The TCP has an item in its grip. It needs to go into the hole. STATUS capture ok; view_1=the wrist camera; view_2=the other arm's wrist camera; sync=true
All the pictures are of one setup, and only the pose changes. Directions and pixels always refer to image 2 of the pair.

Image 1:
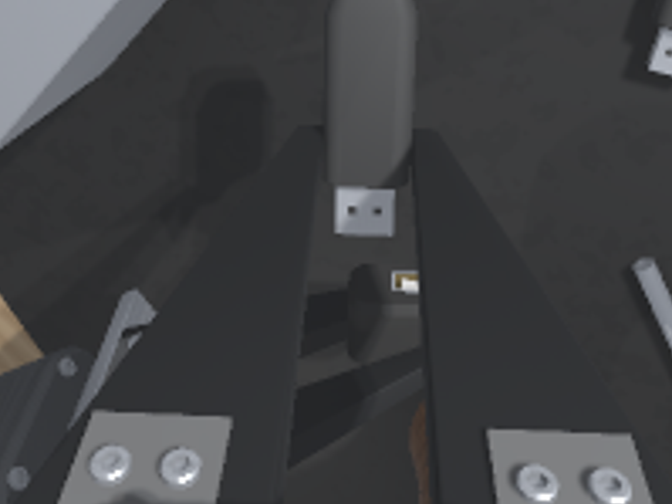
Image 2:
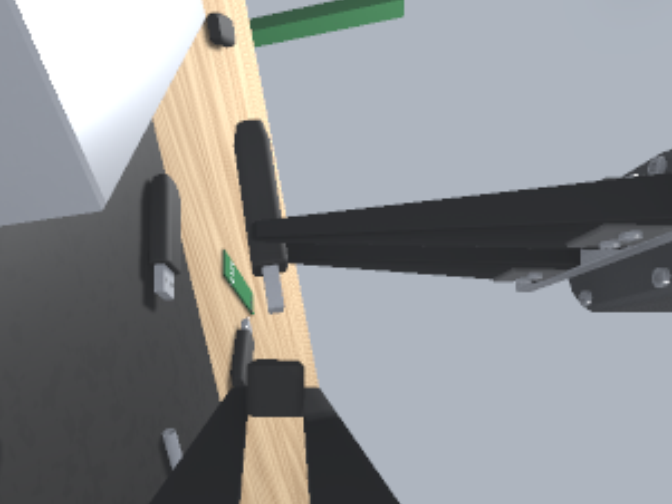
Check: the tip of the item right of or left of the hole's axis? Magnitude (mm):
right, 0.9 mm
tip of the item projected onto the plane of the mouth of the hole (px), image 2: (276, 359)
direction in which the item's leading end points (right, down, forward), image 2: [0.14, 0.99, -0.06]

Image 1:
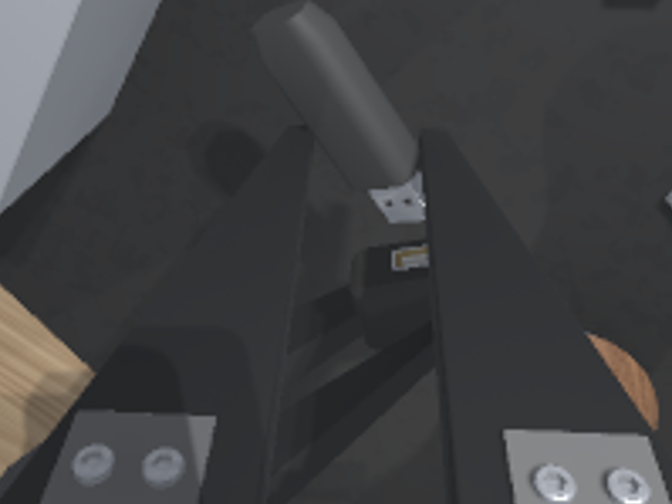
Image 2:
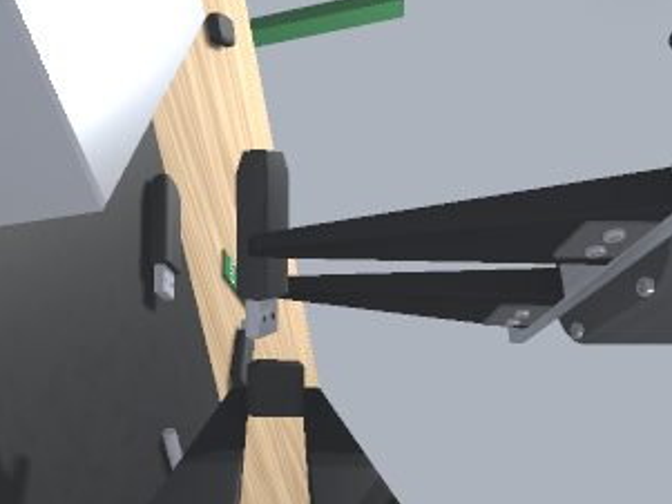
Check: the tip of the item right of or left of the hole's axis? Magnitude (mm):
left, 3.4 mm
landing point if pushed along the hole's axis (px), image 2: (262, 361)
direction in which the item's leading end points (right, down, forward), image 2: [0.00, 0.96, 0.27]
